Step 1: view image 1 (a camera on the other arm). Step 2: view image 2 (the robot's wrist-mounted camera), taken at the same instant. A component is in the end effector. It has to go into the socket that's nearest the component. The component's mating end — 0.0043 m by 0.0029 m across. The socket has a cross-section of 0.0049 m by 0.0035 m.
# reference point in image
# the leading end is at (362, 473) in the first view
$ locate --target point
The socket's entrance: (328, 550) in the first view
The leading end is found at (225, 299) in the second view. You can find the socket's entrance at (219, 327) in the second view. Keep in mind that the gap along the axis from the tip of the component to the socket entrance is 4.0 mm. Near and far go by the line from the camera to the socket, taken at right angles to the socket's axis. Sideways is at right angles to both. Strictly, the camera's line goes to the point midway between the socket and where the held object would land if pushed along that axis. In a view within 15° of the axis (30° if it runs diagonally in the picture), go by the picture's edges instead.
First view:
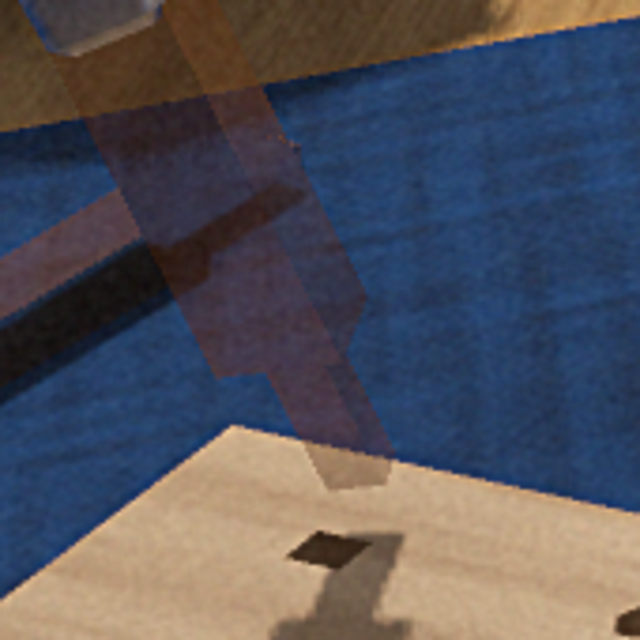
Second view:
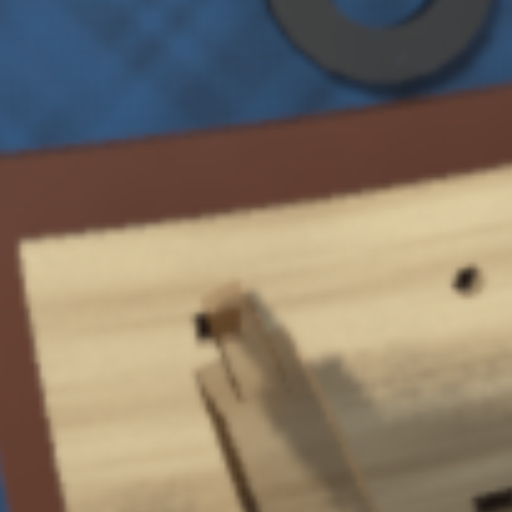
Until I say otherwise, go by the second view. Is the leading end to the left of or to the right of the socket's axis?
Right

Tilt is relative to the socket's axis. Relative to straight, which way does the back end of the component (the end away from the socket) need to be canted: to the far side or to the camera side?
Camera side

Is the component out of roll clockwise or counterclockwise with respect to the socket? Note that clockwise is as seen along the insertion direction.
Counterclockwise

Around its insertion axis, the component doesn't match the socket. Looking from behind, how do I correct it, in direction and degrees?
Clockwise by 21°

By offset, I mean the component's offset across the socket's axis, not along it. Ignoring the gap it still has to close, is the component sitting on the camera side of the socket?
Yes

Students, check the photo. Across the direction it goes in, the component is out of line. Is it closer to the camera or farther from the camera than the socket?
Closer
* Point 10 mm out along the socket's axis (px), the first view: (303, 428)
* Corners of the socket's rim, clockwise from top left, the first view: (283, 557), (317, 530), (372, 542), (339, 570)
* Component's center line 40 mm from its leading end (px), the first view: (149, 56)
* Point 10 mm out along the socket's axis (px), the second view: (235, 353)
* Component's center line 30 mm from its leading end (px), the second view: (297, 477)
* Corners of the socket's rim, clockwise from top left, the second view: (192, 314), (240, 307), (245, 339), (198, 347)
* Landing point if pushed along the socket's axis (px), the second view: (219, 290)
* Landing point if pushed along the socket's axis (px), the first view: (371, 521)

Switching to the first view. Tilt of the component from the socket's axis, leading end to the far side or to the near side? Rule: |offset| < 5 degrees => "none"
Far side

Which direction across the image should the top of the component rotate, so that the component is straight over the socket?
Right

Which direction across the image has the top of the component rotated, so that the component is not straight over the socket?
Left
